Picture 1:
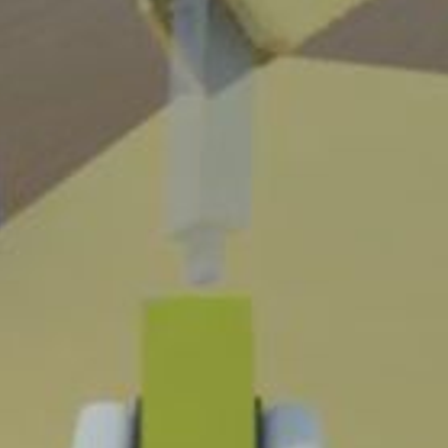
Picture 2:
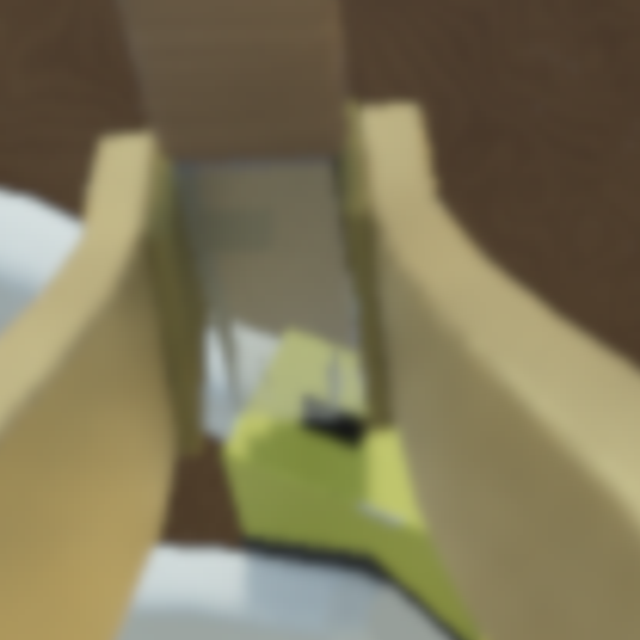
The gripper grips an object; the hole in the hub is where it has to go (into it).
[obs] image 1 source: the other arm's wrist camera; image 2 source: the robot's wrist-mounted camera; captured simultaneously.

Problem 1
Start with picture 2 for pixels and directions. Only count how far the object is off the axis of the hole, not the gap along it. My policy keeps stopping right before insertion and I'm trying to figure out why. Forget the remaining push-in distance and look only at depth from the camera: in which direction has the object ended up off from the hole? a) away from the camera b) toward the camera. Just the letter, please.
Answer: a

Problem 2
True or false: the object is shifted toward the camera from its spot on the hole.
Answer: False

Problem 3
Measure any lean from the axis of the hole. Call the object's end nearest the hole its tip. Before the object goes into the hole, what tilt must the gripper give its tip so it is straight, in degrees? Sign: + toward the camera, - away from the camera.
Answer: +2°

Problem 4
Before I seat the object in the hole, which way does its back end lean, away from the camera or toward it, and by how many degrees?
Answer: Toward the camera, by 2 degrees.

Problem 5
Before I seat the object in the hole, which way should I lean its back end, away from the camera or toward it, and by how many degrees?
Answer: Away from the camera, by 2 degrees.

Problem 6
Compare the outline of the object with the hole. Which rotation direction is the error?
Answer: Counterclockwise

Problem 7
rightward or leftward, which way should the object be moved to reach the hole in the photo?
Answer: rightward
